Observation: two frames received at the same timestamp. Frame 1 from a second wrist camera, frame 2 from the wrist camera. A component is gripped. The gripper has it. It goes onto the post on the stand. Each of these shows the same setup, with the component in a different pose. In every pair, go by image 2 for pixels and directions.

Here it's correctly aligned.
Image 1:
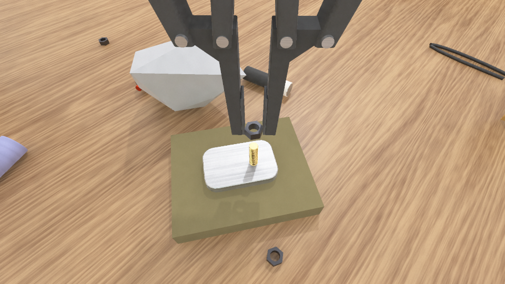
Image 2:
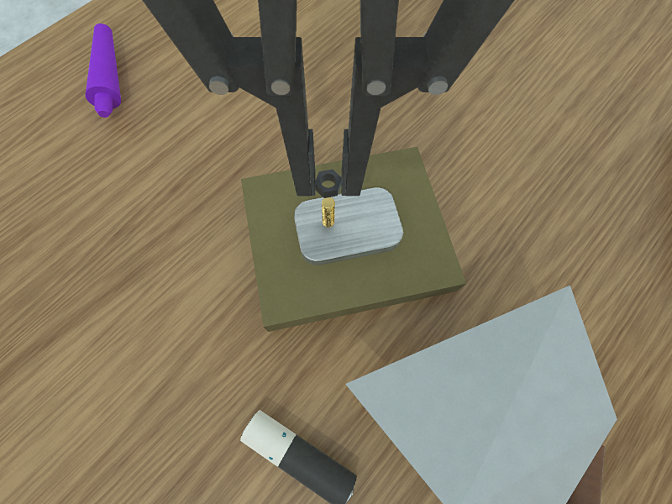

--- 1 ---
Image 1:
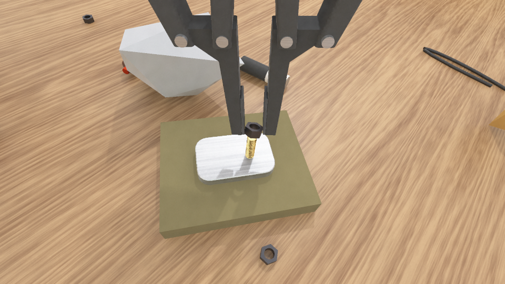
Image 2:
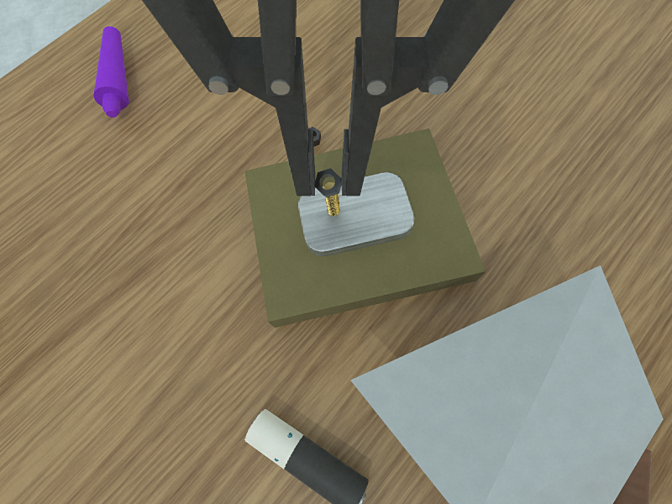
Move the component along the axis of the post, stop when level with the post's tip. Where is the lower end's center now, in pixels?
(330, 187)
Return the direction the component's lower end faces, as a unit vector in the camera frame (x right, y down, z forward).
[0.22, 0.02, 0.98]

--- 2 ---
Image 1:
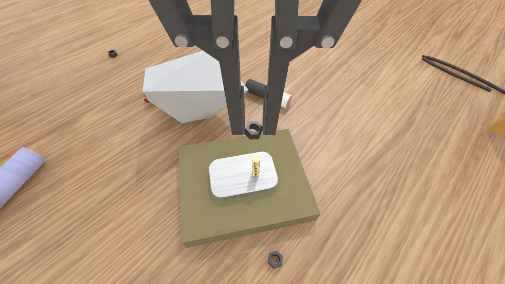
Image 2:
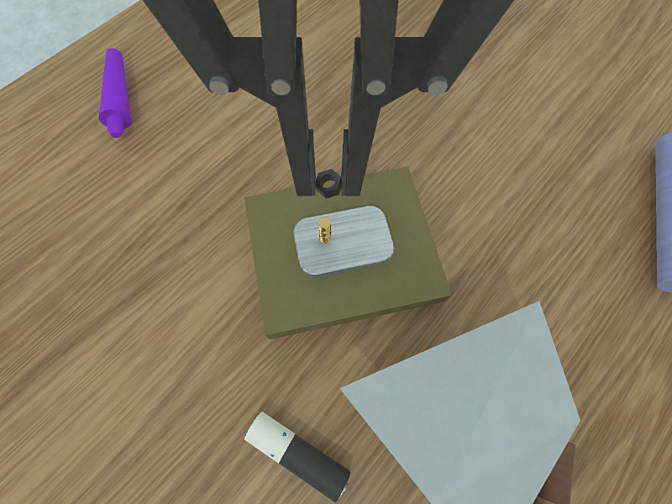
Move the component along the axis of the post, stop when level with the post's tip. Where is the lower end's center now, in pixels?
(329, 219)
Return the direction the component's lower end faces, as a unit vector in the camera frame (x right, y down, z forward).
[0.20, 0.34, 0.92]
